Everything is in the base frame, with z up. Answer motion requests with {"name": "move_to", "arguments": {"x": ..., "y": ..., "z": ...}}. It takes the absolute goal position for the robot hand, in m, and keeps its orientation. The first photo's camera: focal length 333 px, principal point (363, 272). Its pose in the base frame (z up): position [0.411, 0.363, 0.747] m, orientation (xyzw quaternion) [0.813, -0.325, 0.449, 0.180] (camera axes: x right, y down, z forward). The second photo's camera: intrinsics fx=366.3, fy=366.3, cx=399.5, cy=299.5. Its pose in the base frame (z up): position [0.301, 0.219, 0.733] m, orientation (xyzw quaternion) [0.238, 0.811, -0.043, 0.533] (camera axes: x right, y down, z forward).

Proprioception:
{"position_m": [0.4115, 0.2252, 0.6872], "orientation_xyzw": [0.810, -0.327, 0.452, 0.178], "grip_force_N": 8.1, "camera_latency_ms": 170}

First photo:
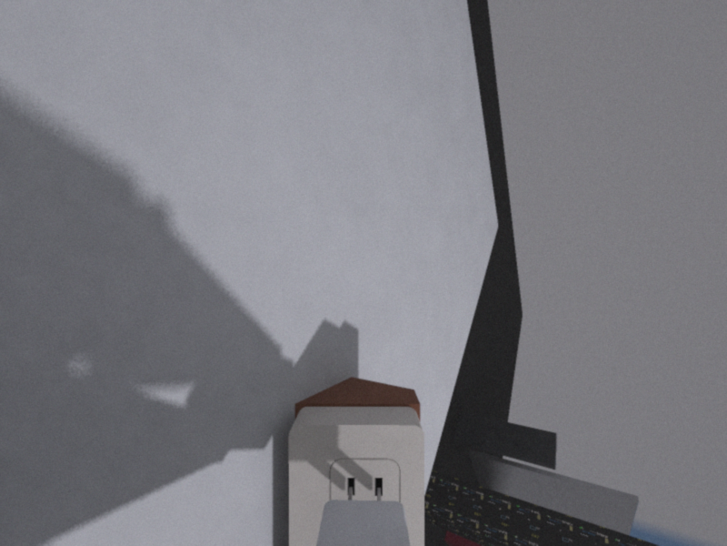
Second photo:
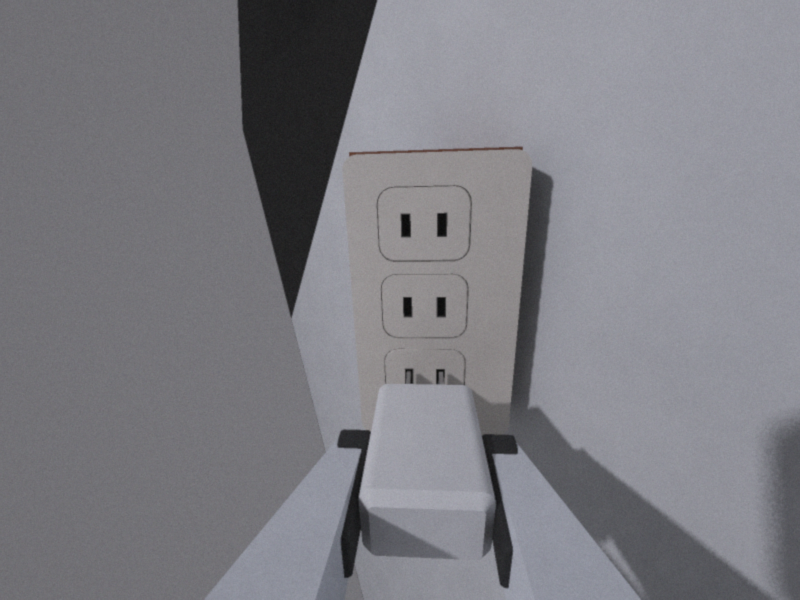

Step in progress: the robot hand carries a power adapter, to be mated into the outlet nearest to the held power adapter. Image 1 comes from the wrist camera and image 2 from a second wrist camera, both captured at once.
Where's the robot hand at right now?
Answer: [0.4115, 0.2252, 0.6872]
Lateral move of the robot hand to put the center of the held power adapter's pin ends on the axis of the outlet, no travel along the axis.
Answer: {"name": "move_to", "arguments": {"x": 0.4126, "y": 0.2263, "z": 0.6872}}
